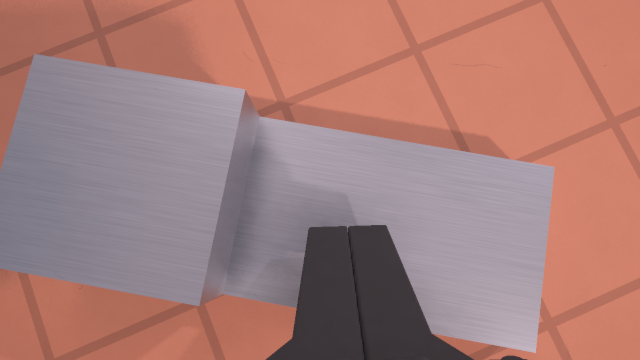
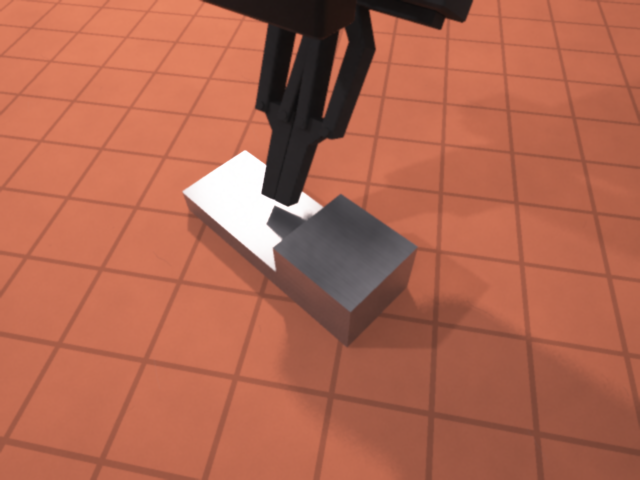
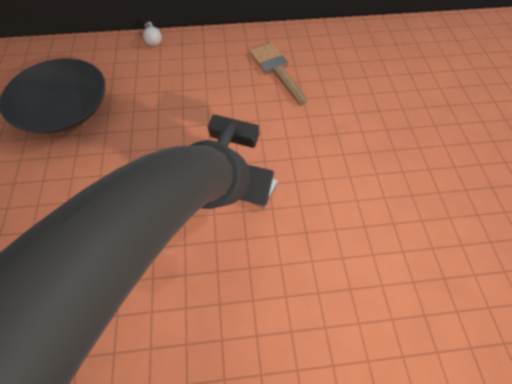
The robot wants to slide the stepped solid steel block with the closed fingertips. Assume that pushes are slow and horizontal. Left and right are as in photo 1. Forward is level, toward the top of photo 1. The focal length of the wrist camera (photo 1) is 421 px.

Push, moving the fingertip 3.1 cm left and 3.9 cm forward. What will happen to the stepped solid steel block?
It slides, and turns counterclockwise by about 10° (seen from above).

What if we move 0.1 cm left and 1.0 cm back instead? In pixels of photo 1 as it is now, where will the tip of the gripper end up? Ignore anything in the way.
[344, 288]

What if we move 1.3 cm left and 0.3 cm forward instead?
[295, 236]

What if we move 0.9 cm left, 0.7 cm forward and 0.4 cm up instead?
[312, 220]

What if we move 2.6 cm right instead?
[452, 247]

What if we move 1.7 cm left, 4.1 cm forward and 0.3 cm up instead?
[281, 88]

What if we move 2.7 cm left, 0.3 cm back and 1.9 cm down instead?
[251, 256]

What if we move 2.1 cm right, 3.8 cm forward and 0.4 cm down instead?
[423, 105]
